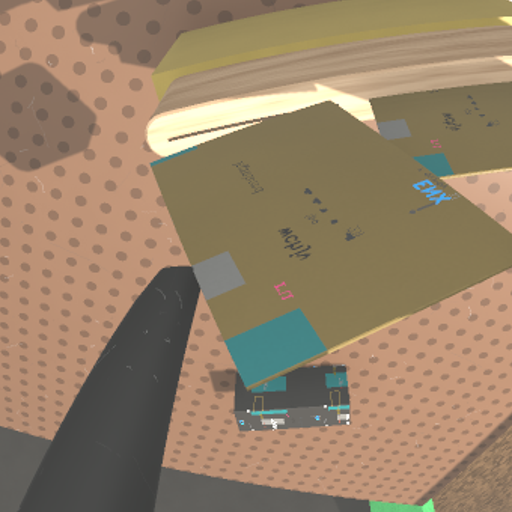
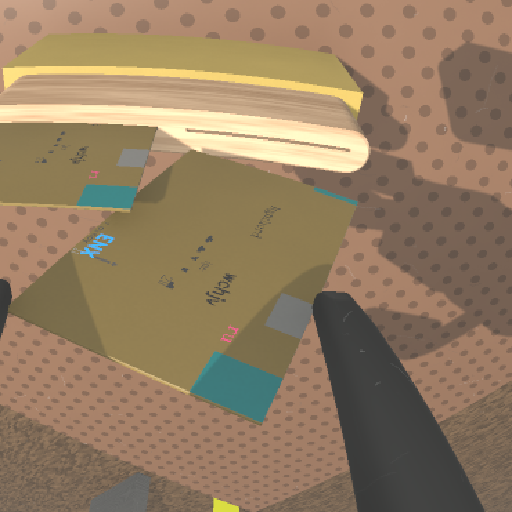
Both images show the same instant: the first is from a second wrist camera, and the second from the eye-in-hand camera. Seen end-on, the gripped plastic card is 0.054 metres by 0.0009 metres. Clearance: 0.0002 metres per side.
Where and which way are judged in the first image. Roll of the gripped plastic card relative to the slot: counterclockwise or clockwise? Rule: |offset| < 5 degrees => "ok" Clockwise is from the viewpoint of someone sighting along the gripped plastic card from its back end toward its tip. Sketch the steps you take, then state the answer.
Across its tip, its midline runs from [154, 162] to [325, 102]
Matched to the slot, that would run from [155, 163] to [325, 100]
So it's rolled about 1° clockwise
Answer: ok

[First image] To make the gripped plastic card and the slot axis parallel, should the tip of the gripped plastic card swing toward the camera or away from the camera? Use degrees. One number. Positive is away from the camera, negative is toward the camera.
-8

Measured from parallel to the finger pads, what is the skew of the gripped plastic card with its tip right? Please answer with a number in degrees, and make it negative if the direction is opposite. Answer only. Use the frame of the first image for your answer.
-28

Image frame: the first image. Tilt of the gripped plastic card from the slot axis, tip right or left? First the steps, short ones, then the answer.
Tip at [242, 129]
50 mm back along its center line: [313, 210]
If it were straight, that would be at [223, 233]
The difference has a component of 85.5 px right
At about 4.93 px/mm, that's 85.5 / 4.93 = 17.3 mm
Its back end leans asin(17.3 / 50) = 20° that way, so its tip points left
Answer: left

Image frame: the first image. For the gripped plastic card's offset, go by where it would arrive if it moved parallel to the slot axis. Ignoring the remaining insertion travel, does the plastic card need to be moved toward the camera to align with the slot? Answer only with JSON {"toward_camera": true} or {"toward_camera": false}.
{"toward_camera": false}

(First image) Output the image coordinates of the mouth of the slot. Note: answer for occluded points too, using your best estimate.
[250, 121]

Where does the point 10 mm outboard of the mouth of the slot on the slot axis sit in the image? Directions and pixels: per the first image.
[248, 135]

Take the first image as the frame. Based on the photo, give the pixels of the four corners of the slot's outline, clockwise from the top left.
[170, 137], [334, 104], [335, 107], [171, 141]

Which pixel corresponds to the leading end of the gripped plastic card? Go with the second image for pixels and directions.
[272, 174]

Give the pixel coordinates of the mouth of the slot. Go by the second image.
[270, 138]

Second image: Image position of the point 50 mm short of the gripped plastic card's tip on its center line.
[204, 258]

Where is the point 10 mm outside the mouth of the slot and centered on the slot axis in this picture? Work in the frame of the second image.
[272, 151]

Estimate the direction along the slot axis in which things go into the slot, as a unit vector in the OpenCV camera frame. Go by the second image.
[0.10, -0.71, 0.69]

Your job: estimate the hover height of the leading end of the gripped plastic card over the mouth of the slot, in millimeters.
16.0 mm

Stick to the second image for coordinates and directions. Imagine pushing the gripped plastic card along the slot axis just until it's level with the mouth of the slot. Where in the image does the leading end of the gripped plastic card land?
[268, 151]

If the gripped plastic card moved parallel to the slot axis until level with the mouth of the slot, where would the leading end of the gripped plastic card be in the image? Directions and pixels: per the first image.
[246, 108]

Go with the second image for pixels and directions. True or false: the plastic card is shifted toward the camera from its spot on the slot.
False

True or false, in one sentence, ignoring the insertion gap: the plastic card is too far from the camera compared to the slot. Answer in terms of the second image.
True, it is too far from the camera.
